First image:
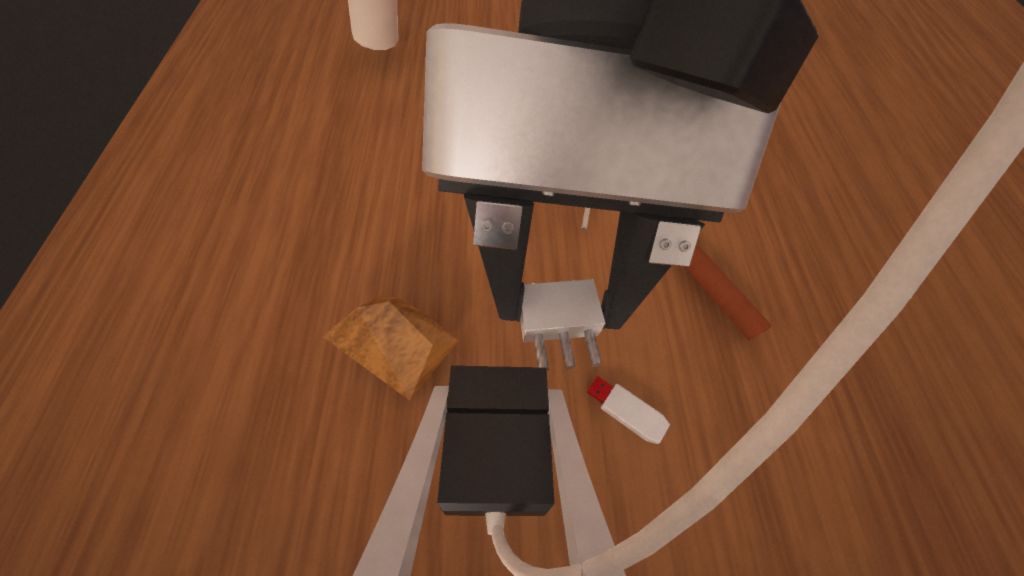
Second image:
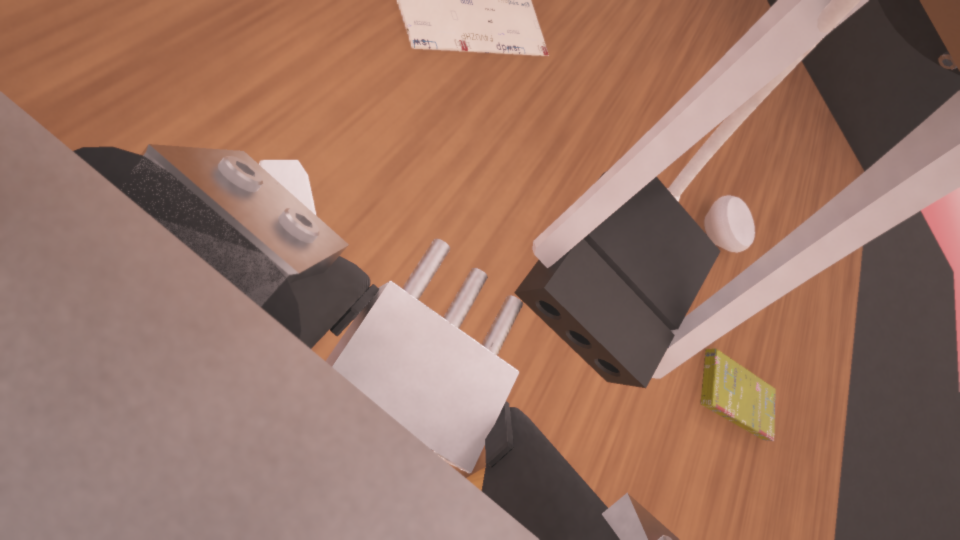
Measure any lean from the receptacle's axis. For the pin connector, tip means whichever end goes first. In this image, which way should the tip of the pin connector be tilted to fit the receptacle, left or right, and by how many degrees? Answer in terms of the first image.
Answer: Left, 6 degrees
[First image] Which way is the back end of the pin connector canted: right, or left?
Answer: It's canted left.
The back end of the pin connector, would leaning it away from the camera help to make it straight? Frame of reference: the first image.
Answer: Yes
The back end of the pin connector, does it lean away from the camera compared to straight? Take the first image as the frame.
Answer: No
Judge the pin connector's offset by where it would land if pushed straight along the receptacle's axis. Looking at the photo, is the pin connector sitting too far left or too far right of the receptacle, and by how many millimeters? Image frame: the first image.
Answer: Too far right, 31.5 mm
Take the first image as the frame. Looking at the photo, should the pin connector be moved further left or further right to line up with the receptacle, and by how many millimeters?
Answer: Further left, 31.5 mm
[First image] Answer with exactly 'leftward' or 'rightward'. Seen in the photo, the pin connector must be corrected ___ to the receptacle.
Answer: leftward
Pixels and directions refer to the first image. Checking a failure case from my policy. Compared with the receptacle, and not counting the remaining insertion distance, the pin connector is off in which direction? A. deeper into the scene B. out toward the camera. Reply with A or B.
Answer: A
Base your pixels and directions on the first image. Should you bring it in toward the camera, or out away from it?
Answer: In toward the camera
